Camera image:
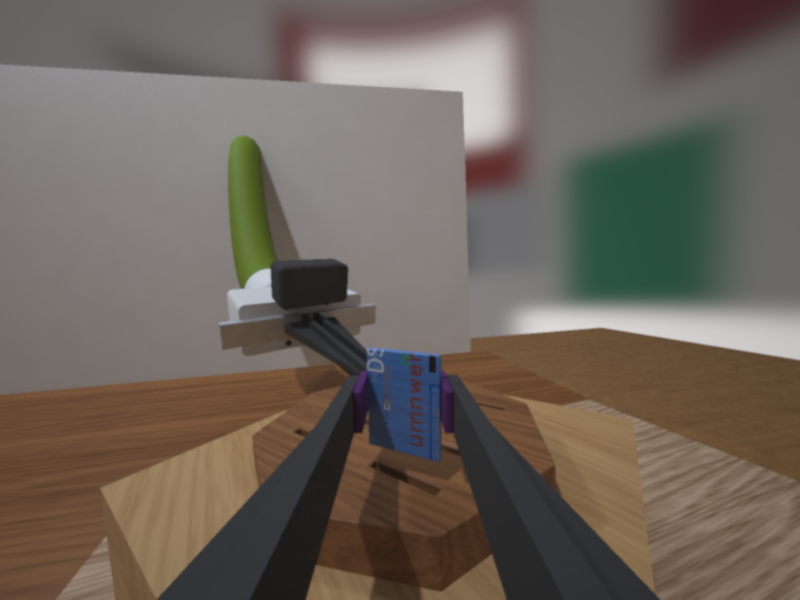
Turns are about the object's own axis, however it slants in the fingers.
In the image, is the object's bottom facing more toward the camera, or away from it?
Away

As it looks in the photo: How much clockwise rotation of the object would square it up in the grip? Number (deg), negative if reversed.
-24

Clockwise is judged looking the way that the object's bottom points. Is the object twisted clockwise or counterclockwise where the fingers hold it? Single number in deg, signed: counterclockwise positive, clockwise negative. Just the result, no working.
-24

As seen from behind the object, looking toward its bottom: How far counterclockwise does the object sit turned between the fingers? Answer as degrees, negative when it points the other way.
-24

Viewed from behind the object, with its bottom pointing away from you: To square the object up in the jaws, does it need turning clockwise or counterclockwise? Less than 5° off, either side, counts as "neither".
Counterclockwise
